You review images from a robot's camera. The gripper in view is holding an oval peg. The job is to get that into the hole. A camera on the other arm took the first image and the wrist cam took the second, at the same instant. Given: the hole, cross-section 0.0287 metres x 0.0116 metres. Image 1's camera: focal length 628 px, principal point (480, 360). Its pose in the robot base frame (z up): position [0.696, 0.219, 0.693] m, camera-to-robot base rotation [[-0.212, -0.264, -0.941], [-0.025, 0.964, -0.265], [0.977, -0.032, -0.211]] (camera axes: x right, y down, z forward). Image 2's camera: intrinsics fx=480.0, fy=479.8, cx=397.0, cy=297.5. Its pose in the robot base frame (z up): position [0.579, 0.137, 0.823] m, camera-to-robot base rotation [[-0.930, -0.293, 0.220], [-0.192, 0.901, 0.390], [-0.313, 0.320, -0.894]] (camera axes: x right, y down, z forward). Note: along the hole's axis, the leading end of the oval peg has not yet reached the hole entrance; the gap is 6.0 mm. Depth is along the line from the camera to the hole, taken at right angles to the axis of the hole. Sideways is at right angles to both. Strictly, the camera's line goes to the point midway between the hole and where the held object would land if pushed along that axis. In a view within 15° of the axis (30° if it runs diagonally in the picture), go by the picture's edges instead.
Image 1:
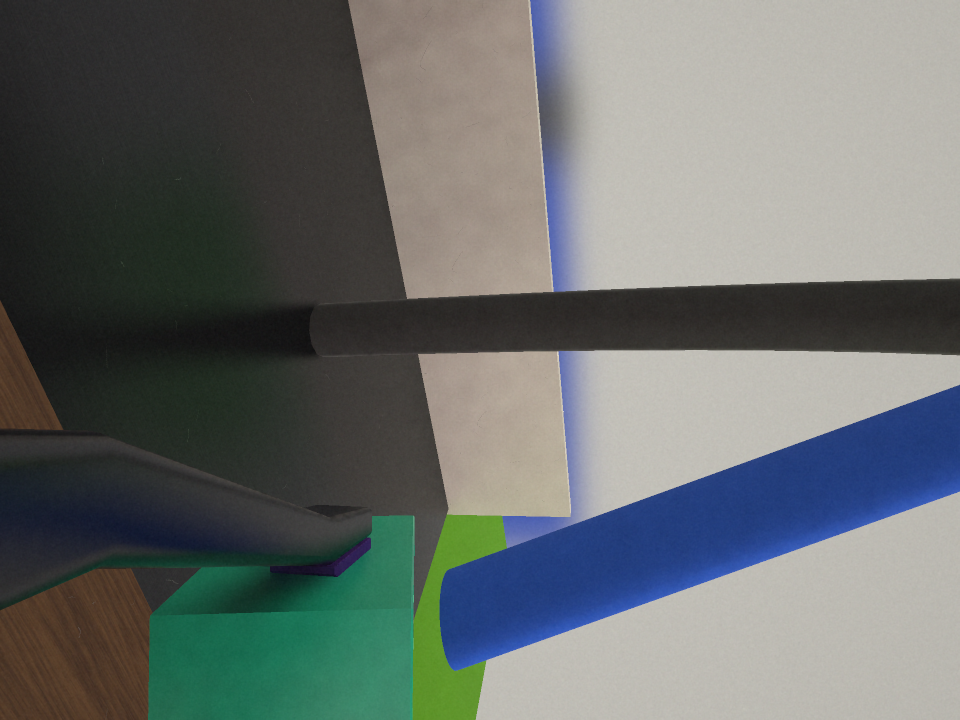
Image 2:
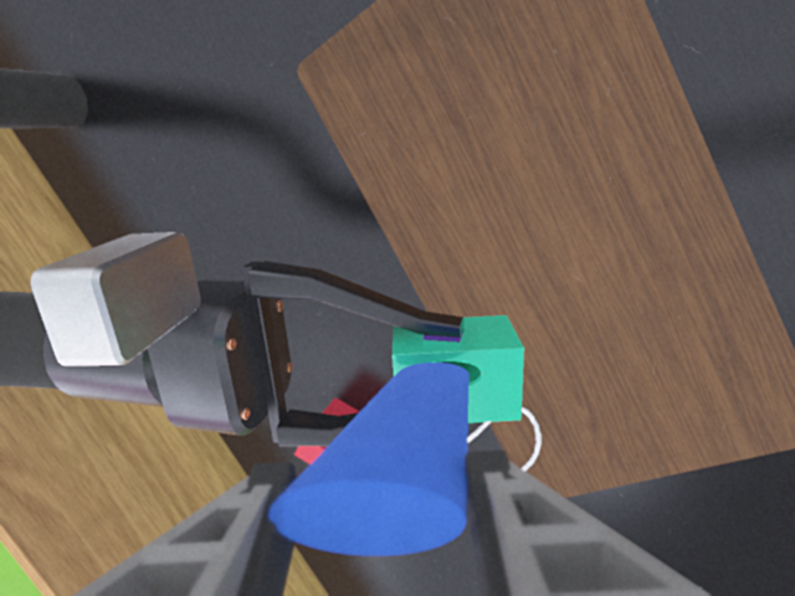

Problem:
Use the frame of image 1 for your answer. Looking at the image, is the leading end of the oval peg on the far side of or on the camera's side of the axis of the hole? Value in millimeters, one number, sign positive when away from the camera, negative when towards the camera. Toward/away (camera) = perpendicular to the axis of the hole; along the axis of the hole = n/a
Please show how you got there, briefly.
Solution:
Image 1: tip at (453, 614), hole at (413, 626)
Image 2: tip at (432, 376), hole at (444, 375)
Let g be the gap along the axis, d the offset away from image 1's camera, and s the offset downward in image 1
s ≈ -1.5 mm
In image 1 it looks 6.0 mm out along the axis: 1.0 g = 6.0
In image 2 it looks -4.4 mm across the axis (right is positive): 0.87 d - 0.48 s = -4.4
Solving: g = 6.0 mm, d = -5.9 mm
So: -5.9

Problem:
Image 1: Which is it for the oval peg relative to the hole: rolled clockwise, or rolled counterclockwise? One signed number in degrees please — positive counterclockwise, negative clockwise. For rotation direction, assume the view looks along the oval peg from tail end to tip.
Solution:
1

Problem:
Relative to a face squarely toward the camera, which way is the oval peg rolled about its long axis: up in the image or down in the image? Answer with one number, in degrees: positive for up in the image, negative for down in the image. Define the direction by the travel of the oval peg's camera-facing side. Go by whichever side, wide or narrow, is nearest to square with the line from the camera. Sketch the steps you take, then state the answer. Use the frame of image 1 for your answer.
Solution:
Across its tip, its midline runs from (442, 582) to (465, 645)
Square to the camera, that would run from (443, 580) to (464, 649)
So it's rolled about 21° down in the image
So: -21

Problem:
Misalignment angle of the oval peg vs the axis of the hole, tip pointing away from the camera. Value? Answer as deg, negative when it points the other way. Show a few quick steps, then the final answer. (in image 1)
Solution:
If it were straight, the oval peg would be seen about 93° from end-on
It's seen about 79° from end-on
Its tail end leans 93 - 79 = 14° towards the camera, so its tip points away from the camera
So: 14

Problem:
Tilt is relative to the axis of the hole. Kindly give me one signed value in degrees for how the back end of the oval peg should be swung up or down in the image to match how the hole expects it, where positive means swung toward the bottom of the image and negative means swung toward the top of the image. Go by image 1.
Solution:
+16°

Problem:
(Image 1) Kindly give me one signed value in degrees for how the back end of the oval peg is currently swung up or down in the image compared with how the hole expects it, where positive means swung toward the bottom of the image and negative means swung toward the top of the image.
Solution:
-16°

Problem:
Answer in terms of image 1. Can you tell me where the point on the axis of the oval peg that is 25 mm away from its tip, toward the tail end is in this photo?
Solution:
(610, 558)

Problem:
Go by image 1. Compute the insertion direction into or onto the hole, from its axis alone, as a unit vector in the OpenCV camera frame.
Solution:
[-0.99, -0.01, -0.10]

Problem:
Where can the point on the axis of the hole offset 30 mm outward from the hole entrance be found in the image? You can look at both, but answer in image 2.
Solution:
(452, 422)

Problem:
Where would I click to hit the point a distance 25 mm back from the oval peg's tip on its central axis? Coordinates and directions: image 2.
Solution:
(426, 389)

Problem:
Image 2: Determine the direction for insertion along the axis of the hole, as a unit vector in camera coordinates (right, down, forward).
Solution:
[0.00, -0.36, 0.93]

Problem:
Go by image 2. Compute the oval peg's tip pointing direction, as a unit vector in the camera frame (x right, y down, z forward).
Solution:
[0.15, -0.01, 0.99]

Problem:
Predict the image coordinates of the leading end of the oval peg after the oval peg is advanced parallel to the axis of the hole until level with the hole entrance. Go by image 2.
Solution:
(431, 368)

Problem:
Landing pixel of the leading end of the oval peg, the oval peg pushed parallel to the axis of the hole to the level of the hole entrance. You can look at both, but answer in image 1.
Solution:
(413, 615)
